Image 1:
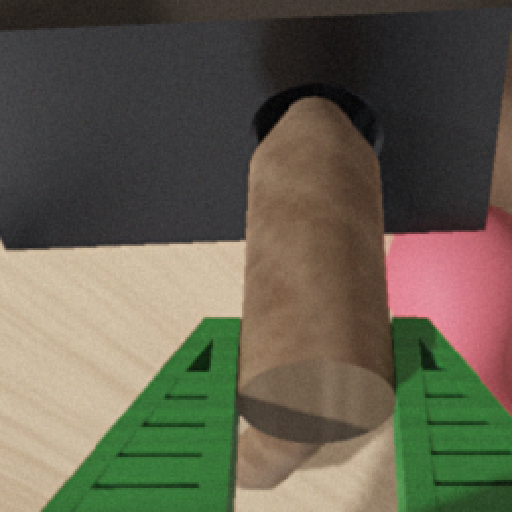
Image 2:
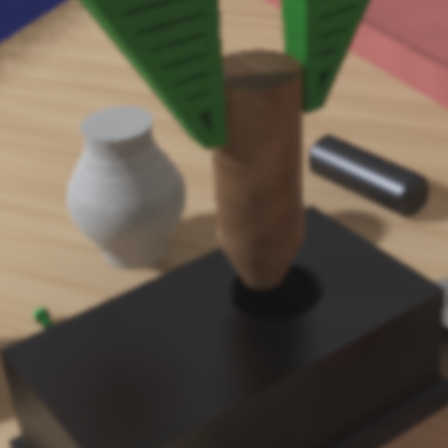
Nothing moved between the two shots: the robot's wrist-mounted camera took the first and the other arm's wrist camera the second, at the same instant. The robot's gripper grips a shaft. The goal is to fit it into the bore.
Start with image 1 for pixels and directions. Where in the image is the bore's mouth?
(317, 136)

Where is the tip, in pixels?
(314, 120)

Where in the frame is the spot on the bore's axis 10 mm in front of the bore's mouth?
(317, 180)

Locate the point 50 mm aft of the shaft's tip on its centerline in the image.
(316, 392)

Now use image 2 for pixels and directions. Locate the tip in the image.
(263, 276)

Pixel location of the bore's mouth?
(276, 290)

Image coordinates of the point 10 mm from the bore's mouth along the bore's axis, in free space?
(274, 254)

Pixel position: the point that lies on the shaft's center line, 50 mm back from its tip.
(253, 77)

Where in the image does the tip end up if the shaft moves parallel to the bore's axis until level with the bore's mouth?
(263, 281)

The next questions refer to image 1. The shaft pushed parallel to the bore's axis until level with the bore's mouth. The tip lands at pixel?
(314, 114)

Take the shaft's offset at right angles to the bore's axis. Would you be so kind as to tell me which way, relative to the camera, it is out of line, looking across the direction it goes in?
Toward the camera
